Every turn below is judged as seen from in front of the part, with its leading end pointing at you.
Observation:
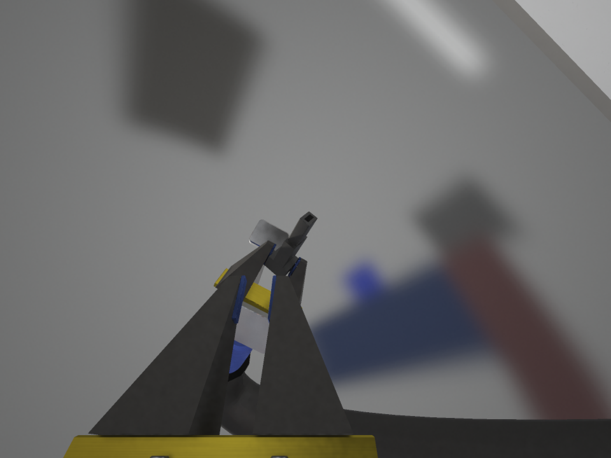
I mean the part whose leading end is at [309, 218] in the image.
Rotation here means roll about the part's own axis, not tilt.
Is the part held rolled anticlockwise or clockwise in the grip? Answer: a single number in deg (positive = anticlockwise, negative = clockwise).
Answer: -16
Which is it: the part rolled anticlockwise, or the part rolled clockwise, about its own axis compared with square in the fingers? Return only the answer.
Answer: Clockwise
